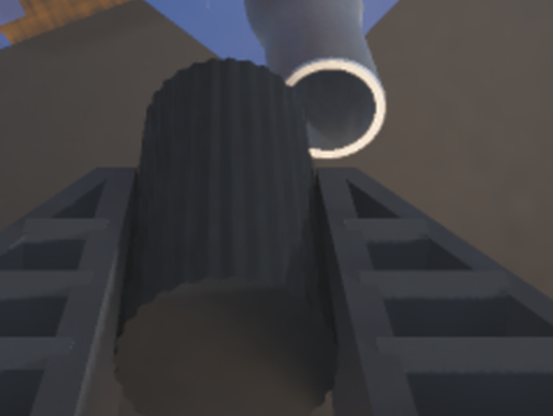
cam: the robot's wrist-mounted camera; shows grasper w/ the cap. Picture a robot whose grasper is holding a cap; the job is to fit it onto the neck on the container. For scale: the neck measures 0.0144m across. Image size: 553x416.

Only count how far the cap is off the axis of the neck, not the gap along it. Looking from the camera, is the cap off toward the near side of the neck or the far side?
Near side
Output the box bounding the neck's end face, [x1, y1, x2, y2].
[272, 58, 386, 159]
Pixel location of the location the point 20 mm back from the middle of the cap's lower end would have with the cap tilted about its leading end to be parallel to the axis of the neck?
[229, 245]
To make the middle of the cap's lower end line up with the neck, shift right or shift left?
Right
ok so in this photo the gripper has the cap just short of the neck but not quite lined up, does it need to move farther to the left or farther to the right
farther to the right
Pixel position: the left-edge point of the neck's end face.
[272, 117]
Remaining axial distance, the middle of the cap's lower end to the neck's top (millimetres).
4 mm
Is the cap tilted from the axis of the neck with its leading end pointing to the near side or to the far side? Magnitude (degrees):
3.9° to the near side
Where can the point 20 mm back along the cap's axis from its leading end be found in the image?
[226, 257]
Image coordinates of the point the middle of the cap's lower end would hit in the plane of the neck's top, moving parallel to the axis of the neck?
[224, 109]
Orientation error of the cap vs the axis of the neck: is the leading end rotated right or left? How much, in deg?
1.4° right
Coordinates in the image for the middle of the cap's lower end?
[225, 126]
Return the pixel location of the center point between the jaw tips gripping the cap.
[226, 199]
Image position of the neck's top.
[329, 110]
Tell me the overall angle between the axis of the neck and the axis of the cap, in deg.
4.1
